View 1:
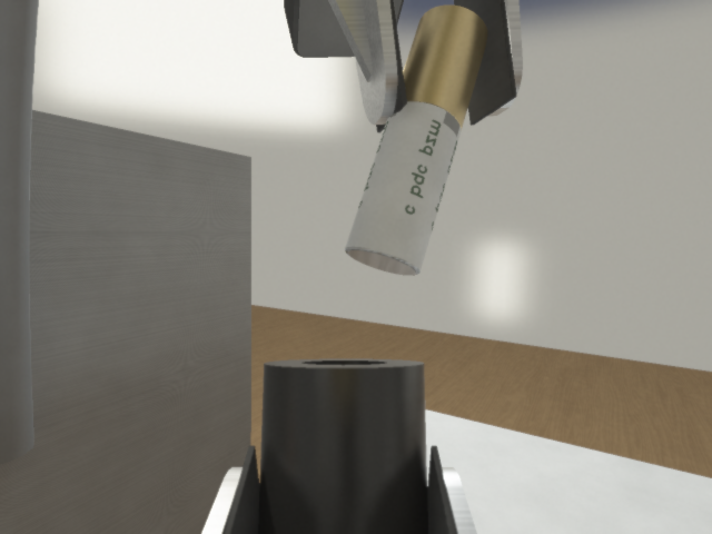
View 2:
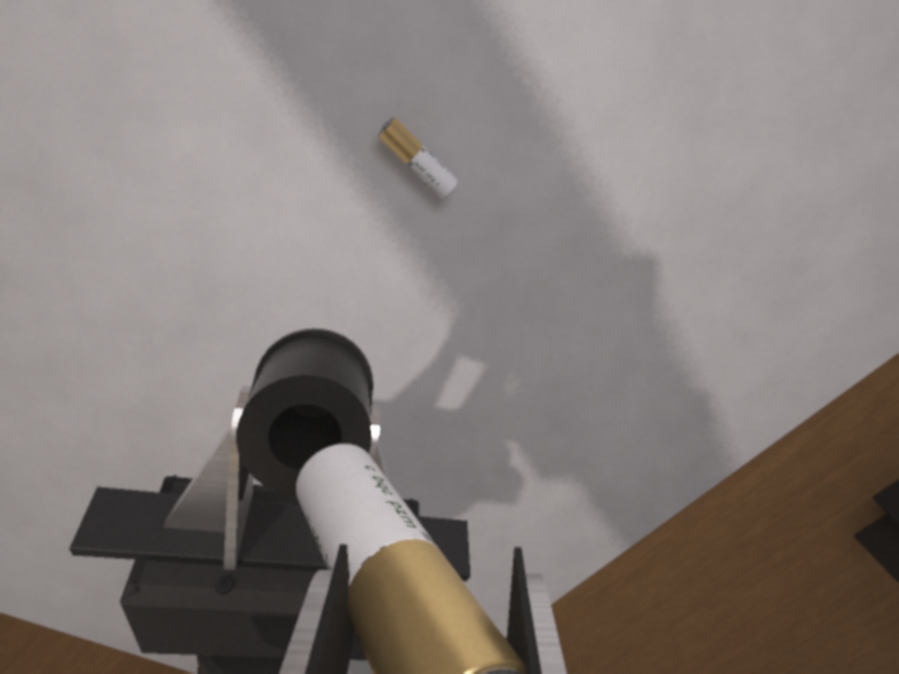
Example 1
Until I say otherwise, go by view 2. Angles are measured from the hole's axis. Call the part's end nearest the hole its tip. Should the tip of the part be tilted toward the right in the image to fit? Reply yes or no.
yes
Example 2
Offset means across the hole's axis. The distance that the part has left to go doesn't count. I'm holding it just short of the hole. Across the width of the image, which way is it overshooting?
To the right.
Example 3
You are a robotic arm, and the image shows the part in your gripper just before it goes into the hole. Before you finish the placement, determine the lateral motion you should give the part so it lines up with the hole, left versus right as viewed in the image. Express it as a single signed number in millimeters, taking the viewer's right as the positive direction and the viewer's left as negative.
-7 mm
